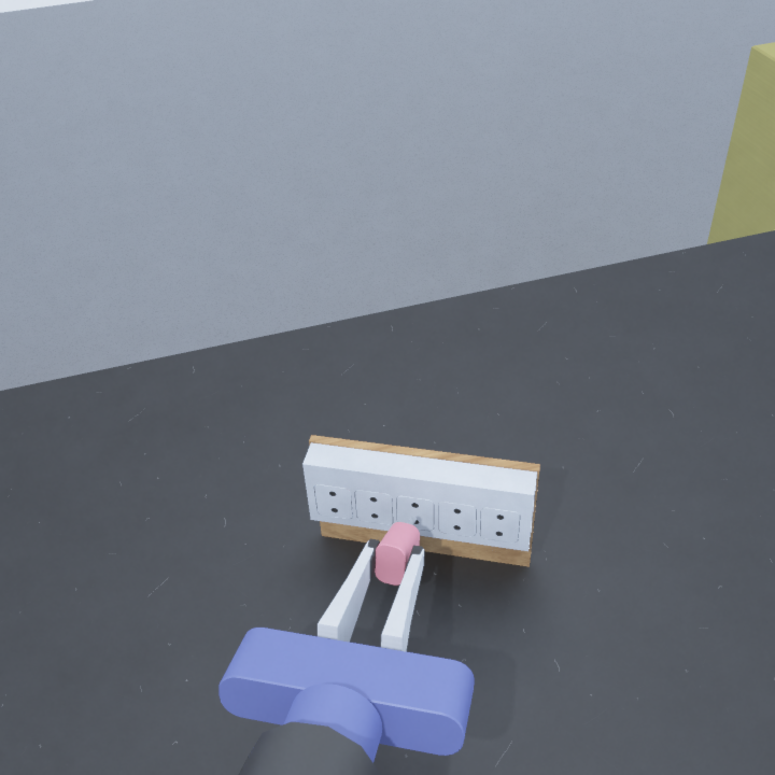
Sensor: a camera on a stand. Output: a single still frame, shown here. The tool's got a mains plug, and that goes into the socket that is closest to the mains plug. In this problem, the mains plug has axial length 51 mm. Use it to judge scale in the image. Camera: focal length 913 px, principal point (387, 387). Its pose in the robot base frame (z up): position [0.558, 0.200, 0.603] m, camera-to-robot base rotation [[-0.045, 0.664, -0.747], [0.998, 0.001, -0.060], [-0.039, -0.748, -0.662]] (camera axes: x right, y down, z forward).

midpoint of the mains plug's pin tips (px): (413, 529)
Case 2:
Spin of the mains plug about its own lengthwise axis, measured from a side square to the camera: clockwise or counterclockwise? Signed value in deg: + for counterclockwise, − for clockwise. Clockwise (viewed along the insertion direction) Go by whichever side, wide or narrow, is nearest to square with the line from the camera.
23.9
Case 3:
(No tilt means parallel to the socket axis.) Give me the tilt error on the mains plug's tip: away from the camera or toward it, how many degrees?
Away from the camera, 16.9°
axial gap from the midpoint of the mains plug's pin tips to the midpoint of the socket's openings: 15 mm
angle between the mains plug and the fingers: 8.3°
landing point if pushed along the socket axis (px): (416, 514)
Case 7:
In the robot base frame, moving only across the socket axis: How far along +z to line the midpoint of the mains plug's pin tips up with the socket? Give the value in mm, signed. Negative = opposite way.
0
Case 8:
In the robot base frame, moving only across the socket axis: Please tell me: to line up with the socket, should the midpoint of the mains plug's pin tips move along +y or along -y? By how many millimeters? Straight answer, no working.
1 mm -y
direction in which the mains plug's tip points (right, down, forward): [0.35, -0.36, 0.87]
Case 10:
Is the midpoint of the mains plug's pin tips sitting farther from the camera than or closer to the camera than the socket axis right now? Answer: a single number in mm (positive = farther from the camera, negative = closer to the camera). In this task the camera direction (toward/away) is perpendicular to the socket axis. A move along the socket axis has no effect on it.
0
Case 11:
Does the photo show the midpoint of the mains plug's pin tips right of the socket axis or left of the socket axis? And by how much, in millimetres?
1 mm right
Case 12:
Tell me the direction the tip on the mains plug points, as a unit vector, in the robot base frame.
[-0.90, 0.29, -0.31]
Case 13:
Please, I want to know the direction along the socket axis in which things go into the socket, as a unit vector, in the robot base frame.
[-0.99, 0.17, 0.00]
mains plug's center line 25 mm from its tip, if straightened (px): (406, 555)
